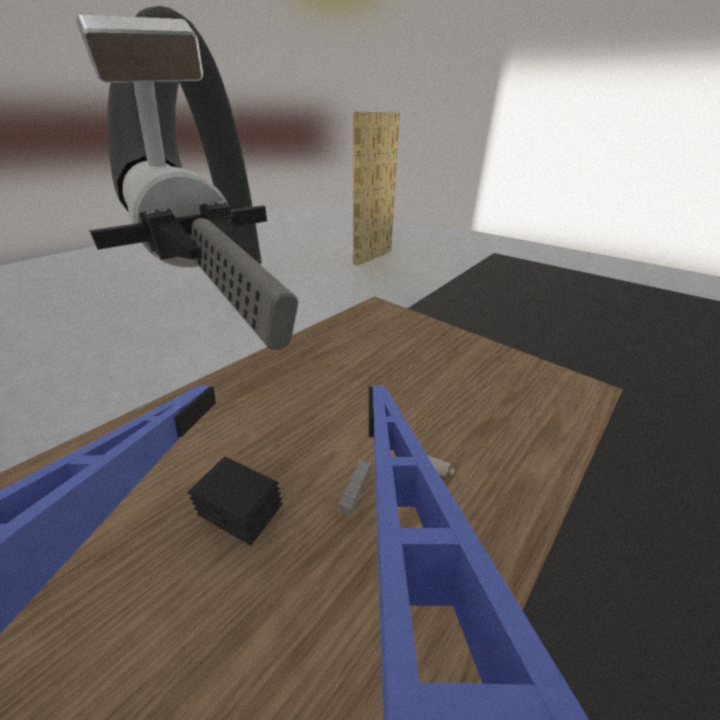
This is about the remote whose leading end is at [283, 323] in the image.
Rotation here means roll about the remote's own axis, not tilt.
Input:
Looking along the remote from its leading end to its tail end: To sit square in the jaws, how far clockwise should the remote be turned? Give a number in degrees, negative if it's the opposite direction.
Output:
-16
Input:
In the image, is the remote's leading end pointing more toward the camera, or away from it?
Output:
Toward
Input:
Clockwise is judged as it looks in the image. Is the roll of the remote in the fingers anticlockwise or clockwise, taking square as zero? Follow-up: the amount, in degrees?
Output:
Clockwise, 16 deg
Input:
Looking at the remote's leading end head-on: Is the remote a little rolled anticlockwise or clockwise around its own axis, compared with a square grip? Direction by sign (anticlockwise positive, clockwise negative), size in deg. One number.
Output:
-16
